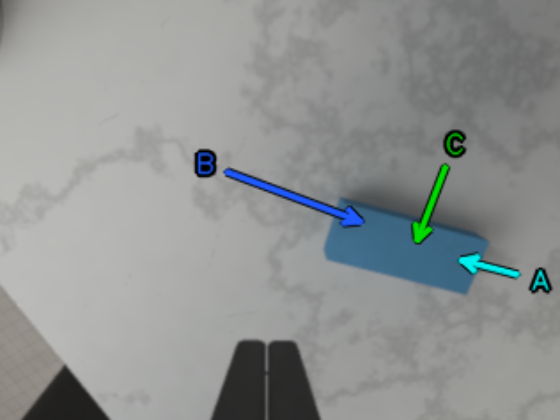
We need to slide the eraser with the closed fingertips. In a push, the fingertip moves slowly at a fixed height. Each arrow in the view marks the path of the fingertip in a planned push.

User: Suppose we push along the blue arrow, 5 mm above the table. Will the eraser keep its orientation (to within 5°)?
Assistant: Yes
